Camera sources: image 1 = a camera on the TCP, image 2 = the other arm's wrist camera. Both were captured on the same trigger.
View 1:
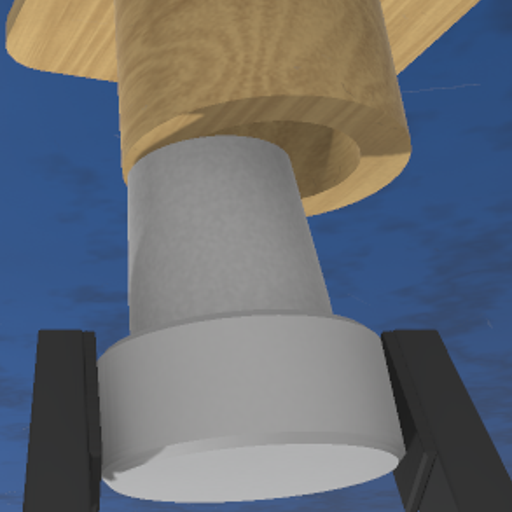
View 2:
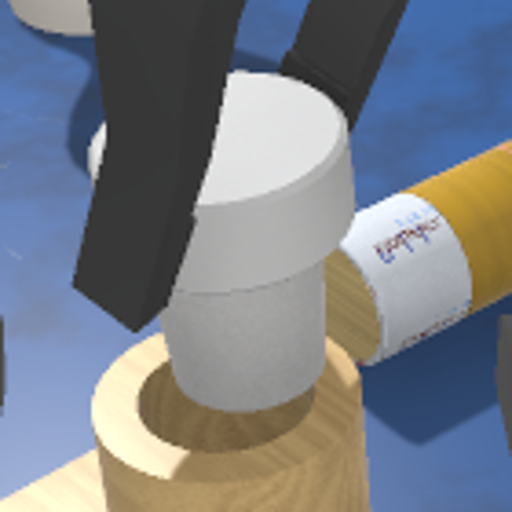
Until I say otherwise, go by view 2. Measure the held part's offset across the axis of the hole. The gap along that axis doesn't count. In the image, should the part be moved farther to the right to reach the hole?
No
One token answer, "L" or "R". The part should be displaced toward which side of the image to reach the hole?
L
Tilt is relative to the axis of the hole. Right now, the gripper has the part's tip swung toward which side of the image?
Right
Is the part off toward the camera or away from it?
away
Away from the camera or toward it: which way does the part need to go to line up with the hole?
toward
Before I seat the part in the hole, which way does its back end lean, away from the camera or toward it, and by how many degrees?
Toward the camera, by 2 degrees.
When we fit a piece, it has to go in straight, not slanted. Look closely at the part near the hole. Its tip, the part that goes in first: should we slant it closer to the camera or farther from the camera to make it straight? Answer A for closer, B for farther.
A
